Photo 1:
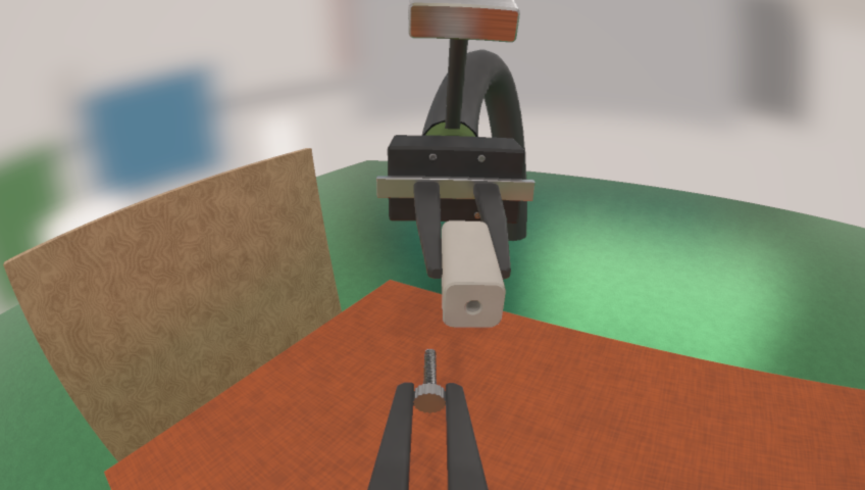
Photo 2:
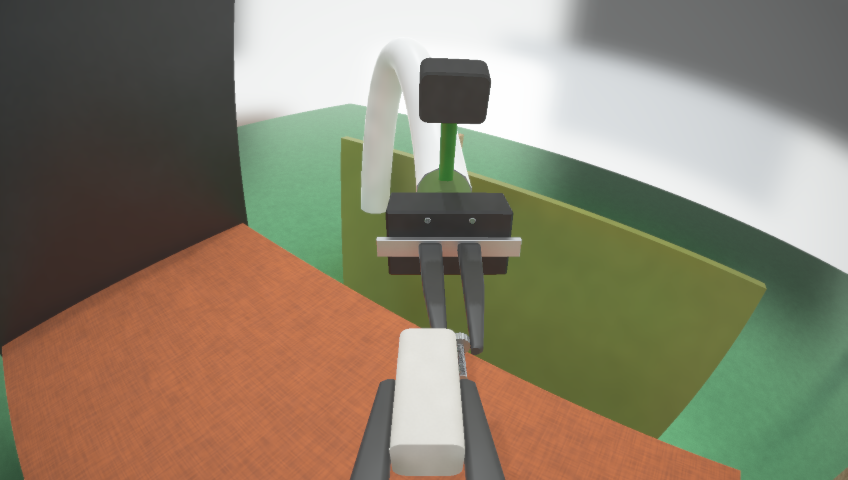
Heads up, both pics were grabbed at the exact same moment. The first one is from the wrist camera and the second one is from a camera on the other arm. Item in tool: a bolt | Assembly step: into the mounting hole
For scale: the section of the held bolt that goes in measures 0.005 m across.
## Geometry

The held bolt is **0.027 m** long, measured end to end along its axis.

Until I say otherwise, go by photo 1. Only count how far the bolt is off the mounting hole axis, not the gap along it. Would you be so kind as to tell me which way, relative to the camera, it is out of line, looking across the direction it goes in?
Away from the camera
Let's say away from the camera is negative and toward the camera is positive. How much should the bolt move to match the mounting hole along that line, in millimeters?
+21.4 mm
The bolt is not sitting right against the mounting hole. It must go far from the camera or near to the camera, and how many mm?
Near to the camera, by 21.4 mm.
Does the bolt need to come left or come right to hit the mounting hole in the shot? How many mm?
Right, 18.1 mm
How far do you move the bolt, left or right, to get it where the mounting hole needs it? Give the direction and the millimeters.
18.1 mm right
